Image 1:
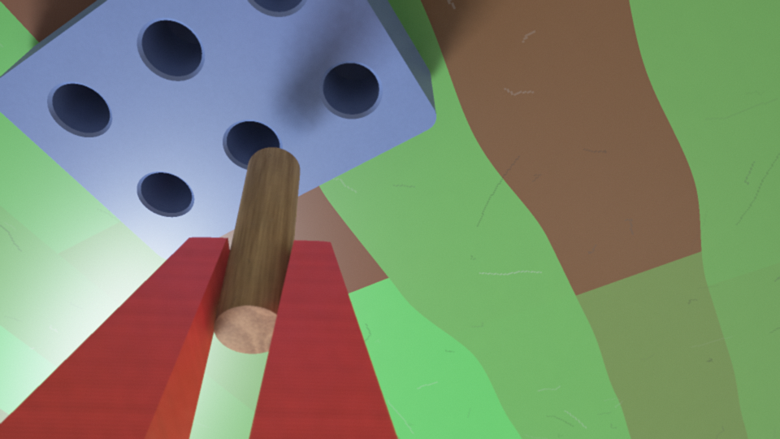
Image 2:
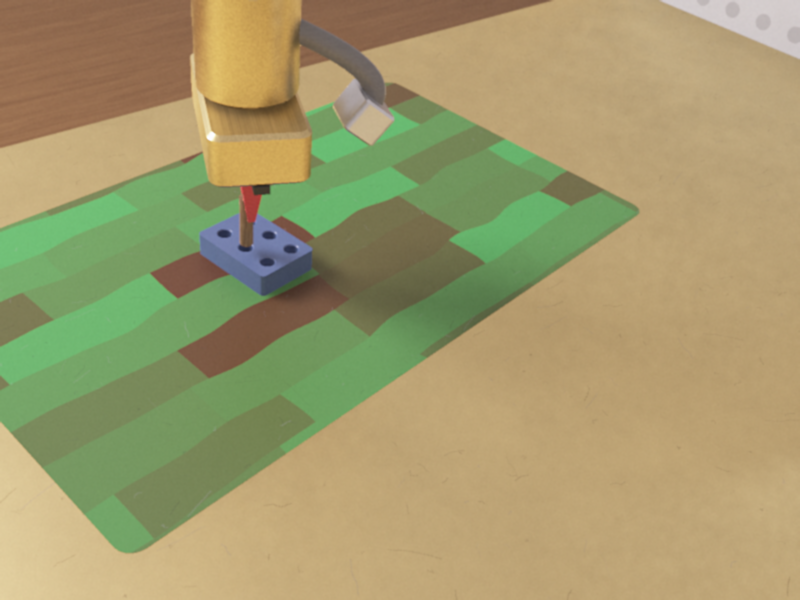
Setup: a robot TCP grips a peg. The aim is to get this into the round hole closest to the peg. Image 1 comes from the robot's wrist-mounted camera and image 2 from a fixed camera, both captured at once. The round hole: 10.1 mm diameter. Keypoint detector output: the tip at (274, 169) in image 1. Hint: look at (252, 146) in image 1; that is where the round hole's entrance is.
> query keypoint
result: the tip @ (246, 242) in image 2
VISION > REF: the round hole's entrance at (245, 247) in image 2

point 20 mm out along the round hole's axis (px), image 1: (232, 210)
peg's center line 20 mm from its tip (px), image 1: (263, 241)
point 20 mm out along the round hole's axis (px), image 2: (245, 223)
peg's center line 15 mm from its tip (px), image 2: (246, 225)
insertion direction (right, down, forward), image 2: [-0.09, 0.77, 0.63]
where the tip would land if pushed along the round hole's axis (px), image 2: (246, 251)
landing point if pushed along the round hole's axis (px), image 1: (279, 146)
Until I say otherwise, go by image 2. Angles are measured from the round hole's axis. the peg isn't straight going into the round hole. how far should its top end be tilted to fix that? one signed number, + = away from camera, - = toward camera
+3°
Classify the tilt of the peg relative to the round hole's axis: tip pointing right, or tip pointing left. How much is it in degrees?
1° left
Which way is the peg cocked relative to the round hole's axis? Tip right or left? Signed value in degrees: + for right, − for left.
-1
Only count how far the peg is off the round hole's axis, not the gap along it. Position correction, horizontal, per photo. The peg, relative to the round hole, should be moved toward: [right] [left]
Left
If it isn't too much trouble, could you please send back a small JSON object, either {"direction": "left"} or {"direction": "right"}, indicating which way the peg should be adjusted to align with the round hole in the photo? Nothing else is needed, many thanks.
{"direction": "left"}
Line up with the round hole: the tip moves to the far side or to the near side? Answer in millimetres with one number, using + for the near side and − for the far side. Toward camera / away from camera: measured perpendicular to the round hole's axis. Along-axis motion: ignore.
-5.1
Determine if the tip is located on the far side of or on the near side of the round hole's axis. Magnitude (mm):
5.1 mm to the near side
